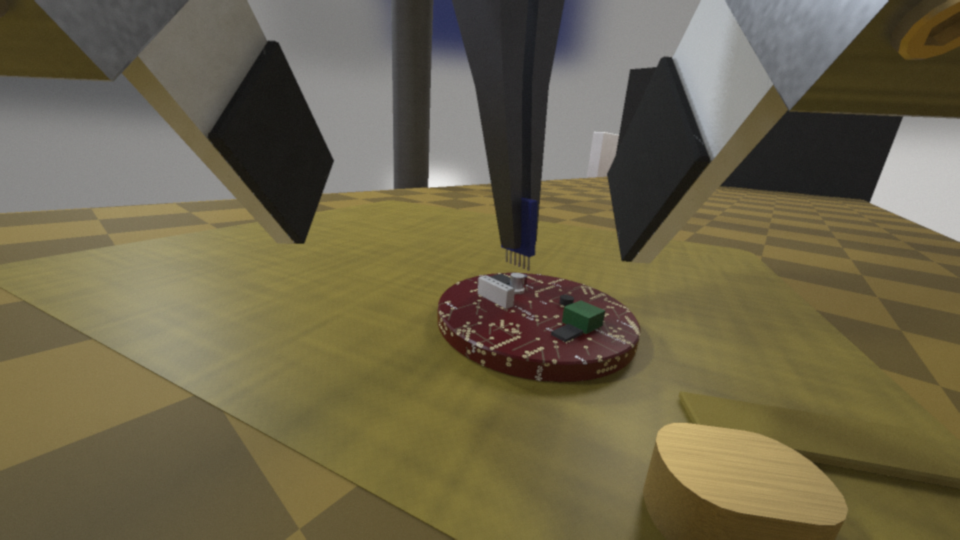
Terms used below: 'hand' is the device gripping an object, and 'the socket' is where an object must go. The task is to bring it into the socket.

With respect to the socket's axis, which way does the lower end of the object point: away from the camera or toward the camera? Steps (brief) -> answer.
Lower end at (517, 265)
10 mm back along its center line: (517, 243)
If it were straight, that would be at (519, 243)
The difference has a component of 0.5 px toward the camera
At about 0.61 px/mm, that's 0.5 / 0.61 = 0.8 mm
Its tail end leans asin(0.8 / 10) = 5° that way, so its lower end points away from the camera
Final answer: Away
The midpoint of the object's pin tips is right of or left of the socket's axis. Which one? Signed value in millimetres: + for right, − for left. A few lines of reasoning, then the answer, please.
Lower end at (517, 265), socket at (496, 282)
Gap along the axis ≈ 3.7 mm
Pushed straight in, it lands at (516, 274)
Its miss has a component of 19.3 px right
Scale that way ≈ 2.44 px/mm
Offset = 19.3 / 2.44 = 7.9 mm
Final answer: 7.9
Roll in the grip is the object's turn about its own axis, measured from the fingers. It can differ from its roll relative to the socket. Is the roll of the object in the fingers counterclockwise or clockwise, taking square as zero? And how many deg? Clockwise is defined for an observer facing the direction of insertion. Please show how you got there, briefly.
Across its lower end, its midline runs from (506, 261) to (529, 270)
Square in the fingers, that would run from (506, 261) to (529, 270)
So it's rolled about 0°
Final answer: 0°
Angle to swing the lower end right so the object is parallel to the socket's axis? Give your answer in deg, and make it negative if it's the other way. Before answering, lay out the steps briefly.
Lower end at (517, 265)
10 mm back along its center line: (517, 243)
If it were straight, that would be at (519, 243)
The difference has a component of 1.7 px left
At about 2.43 px/mm, that's 1.7 / 2.43 = 0.7 mm
Its tail end leans asin(0.7 / 10) = 4° that way, so its lower end points right
Final answer: -4
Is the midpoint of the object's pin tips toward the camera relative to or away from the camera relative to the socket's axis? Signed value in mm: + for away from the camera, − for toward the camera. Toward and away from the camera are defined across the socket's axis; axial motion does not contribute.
11.9
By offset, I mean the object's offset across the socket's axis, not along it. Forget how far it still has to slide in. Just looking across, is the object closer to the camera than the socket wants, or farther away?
farther away
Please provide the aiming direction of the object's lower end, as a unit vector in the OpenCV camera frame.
[0.02, 0.93, 0.36]
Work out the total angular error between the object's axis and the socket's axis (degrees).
6°
